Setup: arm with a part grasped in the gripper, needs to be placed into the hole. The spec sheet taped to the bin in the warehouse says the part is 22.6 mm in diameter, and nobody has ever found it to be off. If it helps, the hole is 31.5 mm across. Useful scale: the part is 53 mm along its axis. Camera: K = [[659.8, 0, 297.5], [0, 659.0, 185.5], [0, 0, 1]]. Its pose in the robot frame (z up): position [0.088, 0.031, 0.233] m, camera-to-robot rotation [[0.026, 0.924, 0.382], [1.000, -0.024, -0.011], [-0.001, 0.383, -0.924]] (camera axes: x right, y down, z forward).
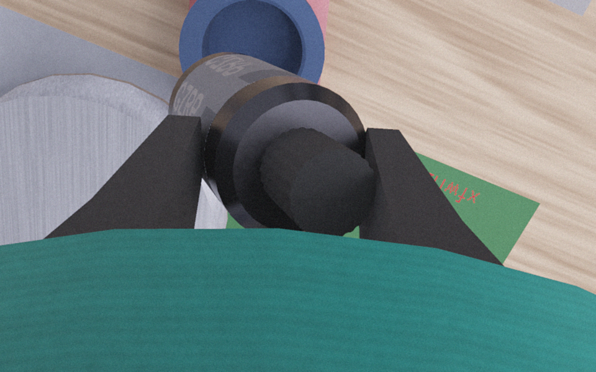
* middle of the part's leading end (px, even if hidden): (225, 110)
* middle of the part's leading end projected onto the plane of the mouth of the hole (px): (251, 55)
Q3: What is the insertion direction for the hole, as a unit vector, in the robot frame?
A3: [0.07, -0.01, -1.00]
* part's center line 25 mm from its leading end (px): (264, 140)
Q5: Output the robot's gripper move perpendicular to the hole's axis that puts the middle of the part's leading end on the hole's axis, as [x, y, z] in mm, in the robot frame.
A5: [-0.8, 0.1, -0.1]
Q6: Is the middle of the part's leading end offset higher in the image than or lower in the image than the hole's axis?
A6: lower
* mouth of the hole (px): (251, 52)
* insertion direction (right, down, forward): [-0.01, -0.32, 0.95]
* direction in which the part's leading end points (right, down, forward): [-0.34, -0.29, 0.89]
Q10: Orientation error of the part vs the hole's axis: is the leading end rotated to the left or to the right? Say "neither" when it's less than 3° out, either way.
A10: left
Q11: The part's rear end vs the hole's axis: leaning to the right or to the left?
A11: right
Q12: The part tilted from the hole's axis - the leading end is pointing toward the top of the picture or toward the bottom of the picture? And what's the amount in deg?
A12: 0°
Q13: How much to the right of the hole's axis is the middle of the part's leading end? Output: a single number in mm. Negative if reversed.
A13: 0
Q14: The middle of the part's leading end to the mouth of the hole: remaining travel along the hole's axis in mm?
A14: Unclear from nearly end-on: about 73 to 95 mm. A look from the side would settle it.
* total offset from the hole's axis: 1 mm
